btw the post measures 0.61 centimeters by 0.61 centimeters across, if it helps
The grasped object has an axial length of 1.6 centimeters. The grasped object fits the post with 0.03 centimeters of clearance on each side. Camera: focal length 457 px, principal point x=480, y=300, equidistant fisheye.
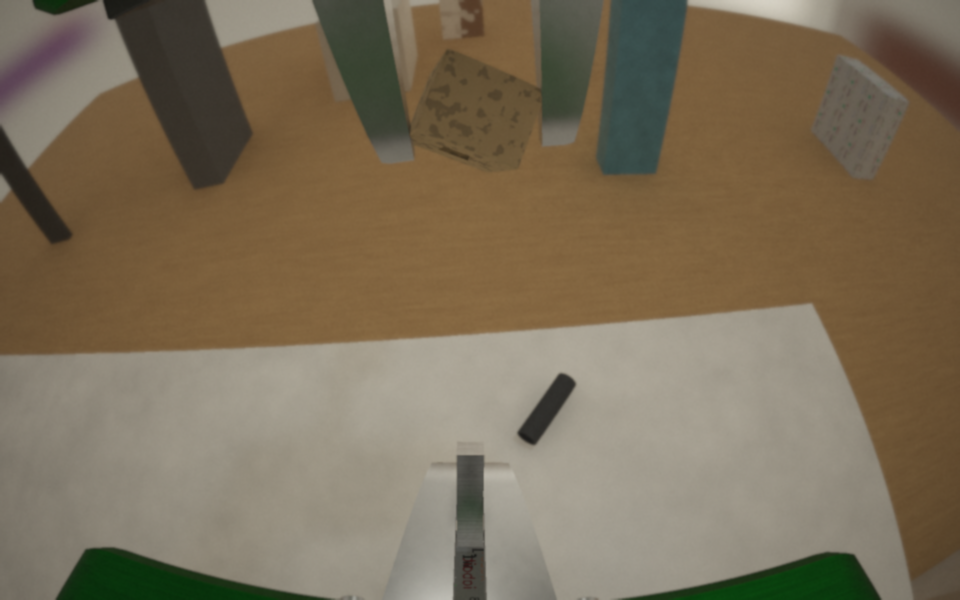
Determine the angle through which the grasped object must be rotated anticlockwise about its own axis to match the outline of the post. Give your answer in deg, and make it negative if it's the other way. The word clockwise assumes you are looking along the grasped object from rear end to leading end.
-15.0
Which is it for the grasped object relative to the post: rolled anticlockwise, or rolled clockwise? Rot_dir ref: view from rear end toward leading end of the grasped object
anticlockwise
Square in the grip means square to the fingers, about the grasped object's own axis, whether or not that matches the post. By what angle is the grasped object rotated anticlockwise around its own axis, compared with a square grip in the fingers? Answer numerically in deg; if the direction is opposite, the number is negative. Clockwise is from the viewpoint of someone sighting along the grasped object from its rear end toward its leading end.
16.2
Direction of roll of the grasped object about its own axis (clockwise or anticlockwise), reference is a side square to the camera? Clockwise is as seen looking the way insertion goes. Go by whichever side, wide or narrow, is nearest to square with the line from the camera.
anticlockwise
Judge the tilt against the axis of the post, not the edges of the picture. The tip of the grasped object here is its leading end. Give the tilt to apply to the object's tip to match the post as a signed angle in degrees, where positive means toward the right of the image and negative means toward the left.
+18.9°
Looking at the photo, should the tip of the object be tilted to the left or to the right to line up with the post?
To the right.
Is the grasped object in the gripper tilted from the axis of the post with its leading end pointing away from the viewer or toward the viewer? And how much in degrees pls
1.4° toward
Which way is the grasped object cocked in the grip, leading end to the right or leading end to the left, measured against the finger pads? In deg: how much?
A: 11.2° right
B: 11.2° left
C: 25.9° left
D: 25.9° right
C
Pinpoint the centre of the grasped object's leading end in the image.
x=456, y=153
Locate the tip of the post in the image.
x=470, y=448
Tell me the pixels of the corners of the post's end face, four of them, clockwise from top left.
x=457, y=441, x=483, y=441, x=484, y=455, x=456, y=454
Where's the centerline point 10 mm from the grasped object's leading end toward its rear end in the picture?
x=473, y=108
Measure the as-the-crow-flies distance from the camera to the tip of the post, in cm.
10.3 cm
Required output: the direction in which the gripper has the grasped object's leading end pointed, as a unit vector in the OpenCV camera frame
[-0.33, 0.93, 0.14]
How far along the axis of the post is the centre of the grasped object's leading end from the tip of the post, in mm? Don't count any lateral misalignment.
63 mm
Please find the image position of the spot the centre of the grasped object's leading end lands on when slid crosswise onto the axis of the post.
x=473, y=153
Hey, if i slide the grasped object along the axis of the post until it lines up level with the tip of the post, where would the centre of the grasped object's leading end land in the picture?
x=455, y=447
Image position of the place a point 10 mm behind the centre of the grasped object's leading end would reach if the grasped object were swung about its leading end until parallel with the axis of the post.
x=457, y=105
